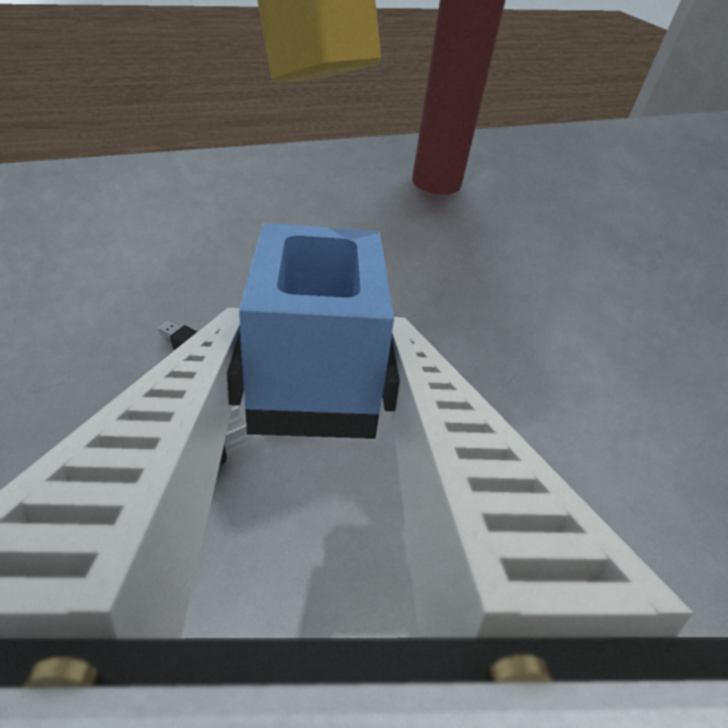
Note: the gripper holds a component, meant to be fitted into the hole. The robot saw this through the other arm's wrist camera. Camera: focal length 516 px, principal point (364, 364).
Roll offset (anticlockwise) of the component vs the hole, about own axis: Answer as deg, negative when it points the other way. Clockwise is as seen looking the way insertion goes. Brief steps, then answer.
Across its tip, its midline runs from (300, 76) to (347, 72)
Matched to the hole, that would run from (296, 78) to (351, 70)
So it's rolled about 33° anticlockwise
Answer: +33

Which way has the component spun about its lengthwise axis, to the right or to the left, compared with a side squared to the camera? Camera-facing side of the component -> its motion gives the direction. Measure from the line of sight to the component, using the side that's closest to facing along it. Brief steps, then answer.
Across its tip, its midline runs from (300, 76) to (347, 72)
Square to the camera, that would run from (296, 78) to (351, 70)
So it's rolled about 32° to the right
Answer: right

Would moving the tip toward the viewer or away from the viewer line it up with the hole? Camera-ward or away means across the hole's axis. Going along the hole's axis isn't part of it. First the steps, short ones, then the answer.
Tip at (324, 74), hole at (320, 263)
Gap along the axis ≈ 30.7 mm
Pushed straight in, it lands at (317, 227)
Its miss has a component of 35.8 px away from the viewer
Scale that way ≈ 2.06 px/mm
Offset = 35.8 / 2.06 = 17.4 mm
Answer: toward

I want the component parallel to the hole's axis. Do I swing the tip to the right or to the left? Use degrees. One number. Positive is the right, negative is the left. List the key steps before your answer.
Tip at (324, 74)
10 mm back along its center line: (315, 11)
If it were straight, that would be at (326, 10)
The difference has a component of 11.7 px to the left
At about 5.62 px/mm, that's 11.7 / 5.62 = 2.1 mm
Its tail end leans asin(2.1 / 10) = 12° that way, so its tip points to the right
Answer: -12

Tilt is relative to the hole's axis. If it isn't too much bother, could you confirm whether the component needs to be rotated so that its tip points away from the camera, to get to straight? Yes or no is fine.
Yes

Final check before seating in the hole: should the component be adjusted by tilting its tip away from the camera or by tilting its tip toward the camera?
It should be adjusted by tilting its tip 13° away from the camera.

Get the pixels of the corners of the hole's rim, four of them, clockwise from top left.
(285, 234), (356, 239), (361, 298), (275, 293)

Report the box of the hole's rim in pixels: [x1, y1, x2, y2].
[275, 234, 361, 298]

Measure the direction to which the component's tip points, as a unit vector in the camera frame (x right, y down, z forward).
[0.13, 0.89, 0.44]

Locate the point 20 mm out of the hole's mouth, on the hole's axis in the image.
(325, 161)
